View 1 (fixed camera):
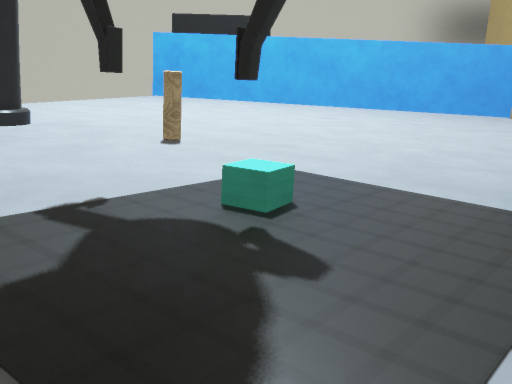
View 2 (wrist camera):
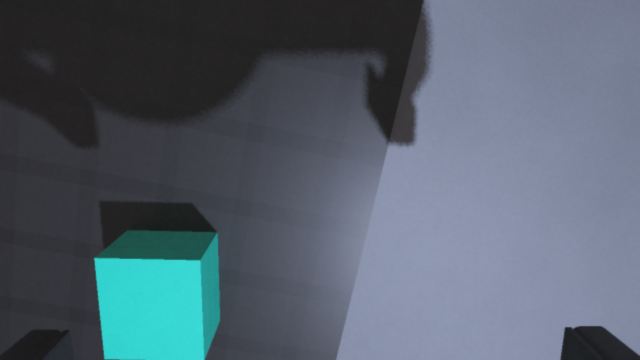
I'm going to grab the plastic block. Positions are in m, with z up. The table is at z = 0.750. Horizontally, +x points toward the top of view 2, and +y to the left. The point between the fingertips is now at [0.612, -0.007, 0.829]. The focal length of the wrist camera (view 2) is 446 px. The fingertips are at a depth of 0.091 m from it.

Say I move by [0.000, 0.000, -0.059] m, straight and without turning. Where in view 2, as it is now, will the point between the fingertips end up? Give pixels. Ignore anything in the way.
[317, 247]

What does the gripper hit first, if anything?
The plastic block

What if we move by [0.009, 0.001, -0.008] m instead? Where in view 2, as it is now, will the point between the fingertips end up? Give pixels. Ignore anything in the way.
[313, 299]
